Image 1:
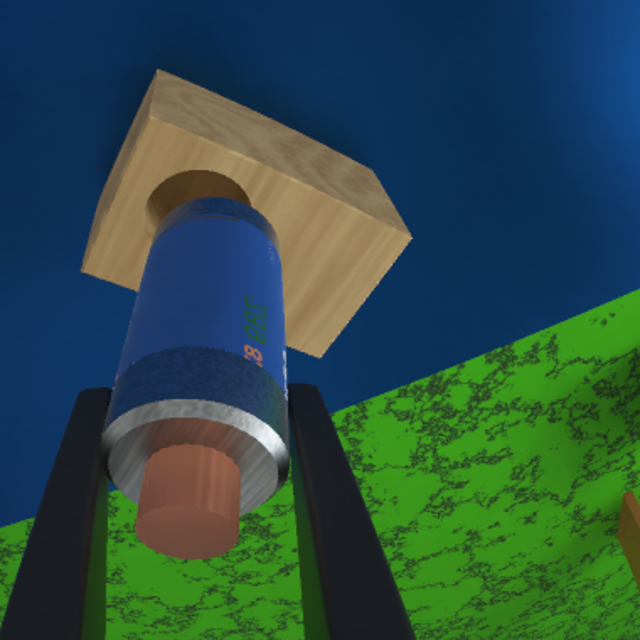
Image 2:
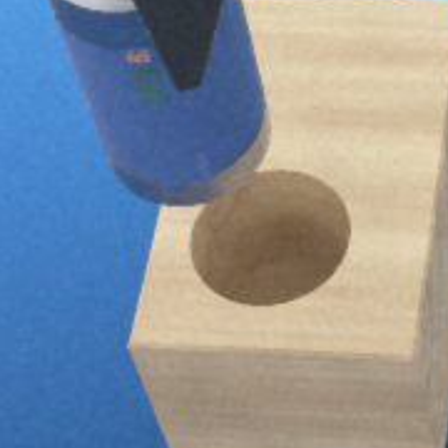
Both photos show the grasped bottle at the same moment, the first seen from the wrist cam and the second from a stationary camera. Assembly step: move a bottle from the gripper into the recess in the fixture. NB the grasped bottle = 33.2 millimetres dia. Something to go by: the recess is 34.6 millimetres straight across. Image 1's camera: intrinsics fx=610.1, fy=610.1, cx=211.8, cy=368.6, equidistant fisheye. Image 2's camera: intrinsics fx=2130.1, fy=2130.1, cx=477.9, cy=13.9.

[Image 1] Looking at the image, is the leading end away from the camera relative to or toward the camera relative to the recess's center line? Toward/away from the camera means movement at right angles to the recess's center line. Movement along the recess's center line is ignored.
Toward
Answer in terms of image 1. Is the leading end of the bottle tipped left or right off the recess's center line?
Right
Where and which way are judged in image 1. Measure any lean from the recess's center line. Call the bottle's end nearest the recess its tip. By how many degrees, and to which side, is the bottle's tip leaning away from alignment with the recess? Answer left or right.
5 degrees, right
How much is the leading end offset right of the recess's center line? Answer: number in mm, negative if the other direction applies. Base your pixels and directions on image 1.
4.6
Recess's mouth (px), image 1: (198, 219)
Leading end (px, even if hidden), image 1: (216, 250)
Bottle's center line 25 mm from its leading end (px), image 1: (210, 308)
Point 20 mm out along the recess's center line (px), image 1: (199, 252)
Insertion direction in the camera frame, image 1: [-0.03, -0.68, 0.73]
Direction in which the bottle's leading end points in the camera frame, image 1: [0.06, -0.68, 0.73]
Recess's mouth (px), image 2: (270, 236)
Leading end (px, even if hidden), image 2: (190, 139)
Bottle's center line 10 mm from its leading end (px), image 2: (182, 113)
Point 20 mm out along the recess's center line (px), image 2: (255, 182)
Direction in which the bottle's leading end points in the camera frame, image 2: [0.05, 0.56, 0.83]
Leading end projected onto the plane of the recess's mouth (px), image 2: (220, 236)
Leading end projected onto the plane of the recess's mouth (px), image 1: (211, 191)
